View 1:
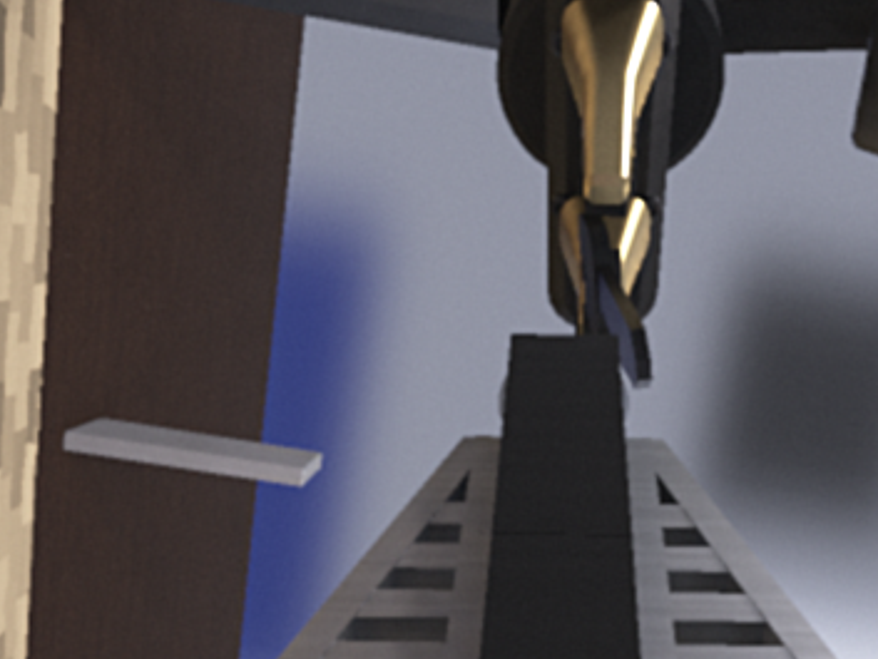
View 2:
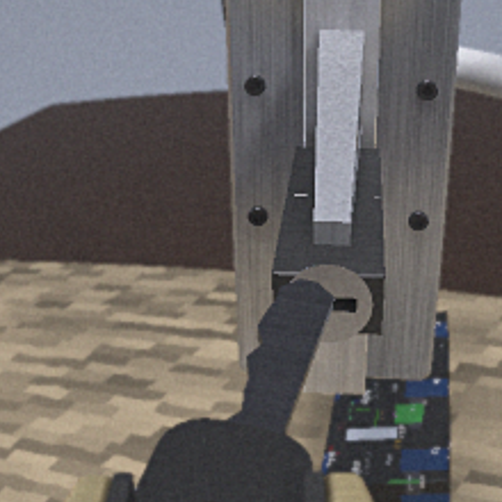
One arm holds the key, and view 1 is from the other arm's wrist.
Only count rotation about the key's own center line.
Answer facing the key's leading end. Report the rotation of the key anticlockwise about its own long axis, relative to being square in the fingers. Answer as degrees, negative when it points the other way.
5
